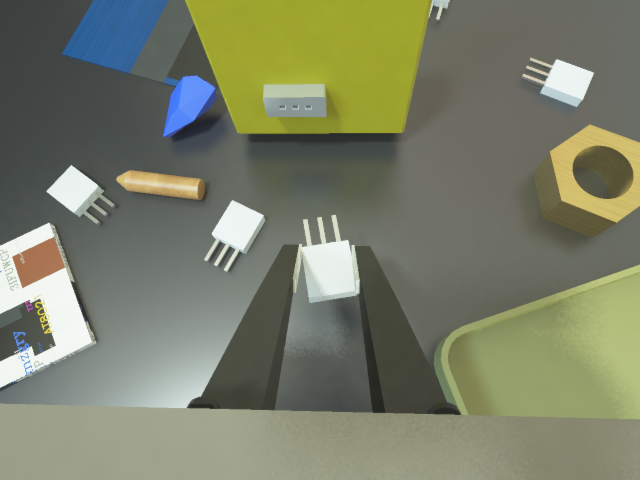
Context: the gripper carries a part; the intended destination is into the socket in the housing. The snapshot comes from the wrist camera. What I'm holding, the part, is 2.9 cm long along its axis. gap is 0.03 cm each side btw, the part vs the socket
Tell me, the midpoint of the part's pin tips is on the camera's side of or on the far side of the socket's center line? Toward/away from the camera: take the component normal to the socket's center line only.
camera's side
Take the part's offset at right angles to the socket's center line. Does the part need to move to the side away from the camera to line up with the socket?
Yes
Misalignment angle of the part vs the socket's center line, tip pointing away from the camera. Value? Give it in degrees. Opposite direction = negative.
5.8
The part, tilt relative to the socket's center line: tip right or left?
left
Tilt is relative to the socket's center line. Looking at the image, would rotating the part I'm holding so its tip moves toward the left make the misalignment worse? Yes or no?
Yes
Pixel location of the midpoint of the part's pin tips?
(319, 218)
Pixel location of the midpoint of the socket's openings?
(295, 107)
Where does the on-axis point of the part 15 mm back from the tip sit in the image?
(326, 257)
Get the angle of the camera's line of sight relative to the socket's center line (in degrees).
57.2
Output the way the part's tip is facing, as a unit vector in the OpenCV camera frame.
[-0.16, -0.91, 0.39]
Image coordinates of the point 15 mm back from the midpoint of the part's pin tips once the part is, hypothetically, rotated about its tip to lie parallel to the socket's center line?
(318, 258)
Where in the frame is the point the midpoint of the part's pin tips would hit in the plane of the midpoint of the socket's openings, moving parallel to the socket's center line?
(322, 102)
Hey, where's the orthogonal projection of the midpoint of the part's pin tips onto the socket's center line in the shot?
(290, 221)
